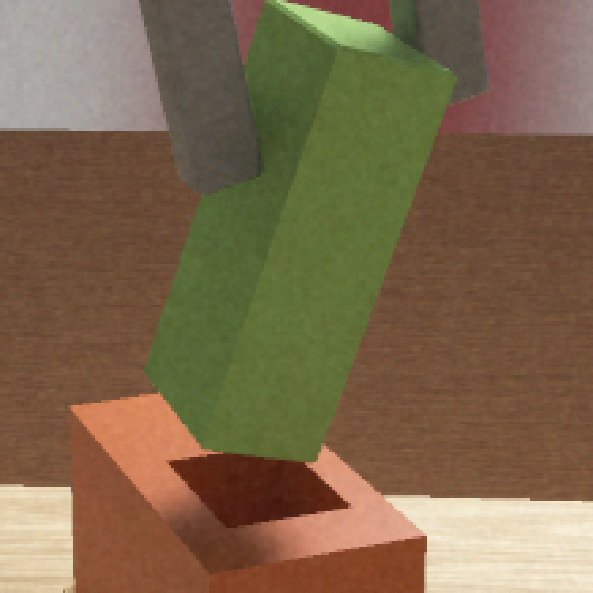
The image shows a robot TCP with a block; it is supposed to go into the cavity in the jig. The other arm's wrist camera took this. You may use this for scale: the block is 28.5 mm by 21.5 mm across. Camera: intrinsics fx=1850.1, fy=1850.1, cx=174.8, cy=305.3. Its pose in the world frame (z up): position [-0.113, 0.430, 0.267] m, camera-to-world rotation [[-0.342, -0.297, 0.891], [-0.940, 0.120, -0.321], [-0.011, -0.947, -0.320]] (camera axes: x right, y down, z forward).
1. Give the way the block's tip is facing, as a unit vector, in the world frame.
[0.11, 0.29, -0.95]
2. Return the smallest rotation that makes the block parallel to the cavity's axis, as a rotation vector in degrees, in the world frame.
[-17, 6, 0]
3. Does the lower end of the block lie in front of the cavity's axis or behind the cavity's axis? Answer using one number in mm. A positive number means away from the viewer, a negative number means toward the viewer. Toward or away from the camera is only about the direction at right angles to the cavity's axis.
-4.5
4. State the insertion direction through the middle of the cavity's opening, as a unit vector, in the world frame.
[0.00, 0.00, -1.00]
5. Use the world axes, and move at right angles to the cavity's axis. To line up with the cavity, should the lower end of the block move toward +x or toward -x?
+x
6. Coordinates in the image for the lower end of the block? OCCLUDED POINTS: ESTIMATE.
(226, 419)
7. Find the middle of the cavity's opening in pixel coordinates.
(256, 483)
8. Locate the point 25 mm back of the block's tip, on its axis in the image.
(272, 285)
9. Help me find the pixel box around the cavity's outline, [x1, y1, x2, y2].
[165, 443, 352, 528]
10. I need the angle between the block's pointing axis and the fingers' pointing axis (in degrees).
31°
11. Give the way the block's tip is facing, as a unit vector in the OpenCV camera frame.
[-0.30, 0.90, 0.31]
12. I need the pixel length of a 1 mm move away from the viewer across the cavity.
2.4
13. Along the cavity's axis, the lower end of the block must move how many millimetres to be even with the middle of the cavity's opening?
13.9 mm
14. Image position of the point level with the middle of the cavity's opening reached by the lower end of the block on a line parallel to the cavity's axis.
(226, 494)
